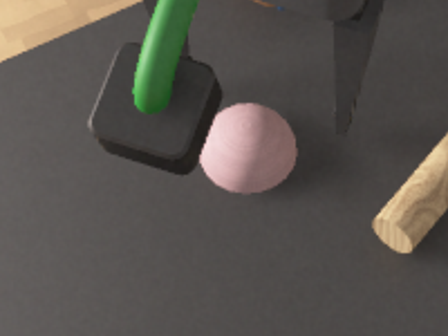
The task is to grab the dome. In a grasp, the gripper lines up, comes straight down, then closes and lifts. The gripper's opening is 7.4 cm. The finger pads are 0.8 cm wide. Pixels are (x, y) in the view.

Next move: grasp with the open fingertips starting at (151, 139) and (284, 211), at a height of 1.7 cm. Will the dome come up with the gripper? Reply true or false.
false
